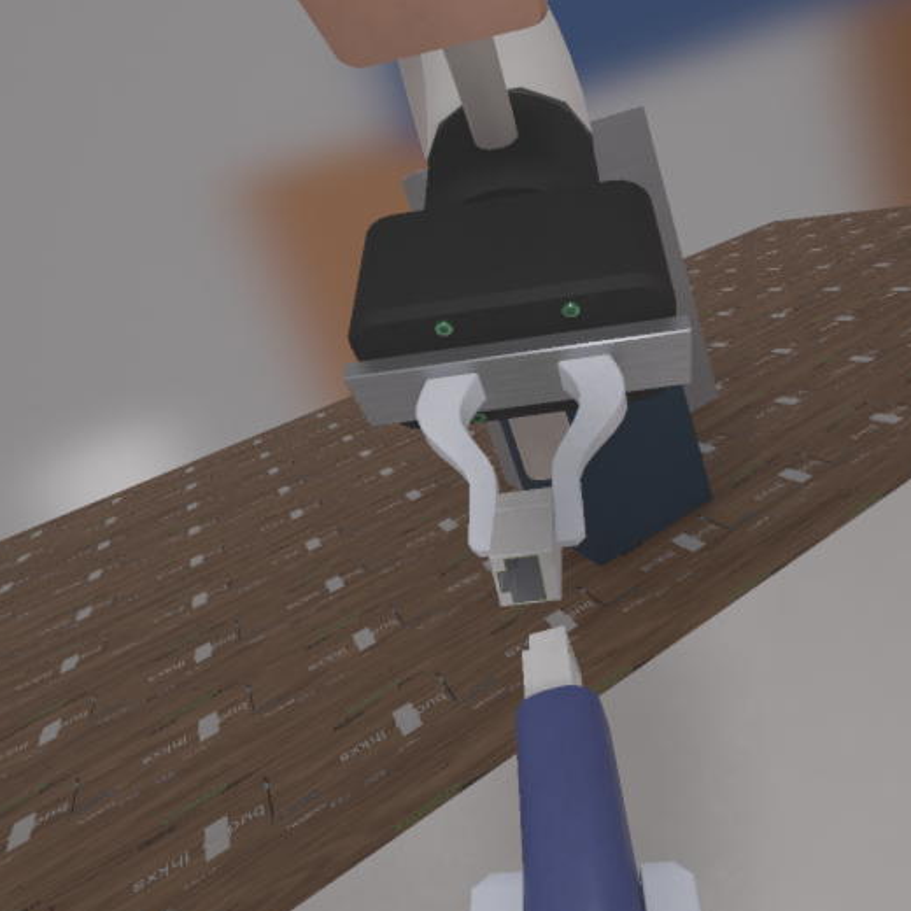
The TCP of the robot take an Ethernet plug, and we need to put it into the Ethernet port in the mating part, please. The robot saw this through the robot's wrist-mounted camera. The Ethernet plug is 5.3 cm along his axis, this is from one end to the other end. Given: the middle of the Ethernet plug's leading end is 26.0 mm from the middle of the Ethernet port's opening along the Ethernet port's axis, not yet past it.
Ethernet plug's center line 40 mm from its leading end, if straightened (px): (553, 893)
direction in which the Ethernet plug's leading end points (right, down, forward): [-0.09, -0.39, 0.92]
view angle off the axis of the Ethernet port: 42.0°
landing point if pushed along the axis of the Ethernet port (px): (554, 556)
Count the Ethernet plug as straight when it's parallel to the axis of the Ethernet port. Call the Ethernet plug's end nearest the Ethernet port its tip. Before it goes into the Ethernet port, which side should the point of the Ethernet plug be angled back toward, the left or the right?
It should be angled back toward the right.
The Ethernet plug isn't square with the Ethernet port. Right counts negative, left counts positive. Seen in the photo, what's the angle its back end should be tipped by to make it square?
5.5°
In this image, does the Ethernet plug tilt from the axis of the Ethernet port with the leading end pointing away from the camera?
yes
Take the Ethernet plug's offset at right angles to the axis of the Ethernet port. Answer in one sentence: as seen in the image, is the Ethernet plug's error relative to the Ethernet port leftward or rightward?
Its error is rightward.
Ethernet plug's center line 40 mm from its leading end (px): (583, 887)
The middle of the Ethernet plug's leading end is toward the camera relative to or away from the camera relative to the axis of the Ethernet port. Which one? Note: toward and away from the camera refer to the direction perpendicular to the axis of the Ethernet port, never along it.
toward
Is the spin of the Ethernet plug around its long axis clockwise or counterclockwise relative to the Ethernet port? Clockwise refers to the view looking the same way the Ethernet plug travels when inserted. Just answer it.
counterclockwise
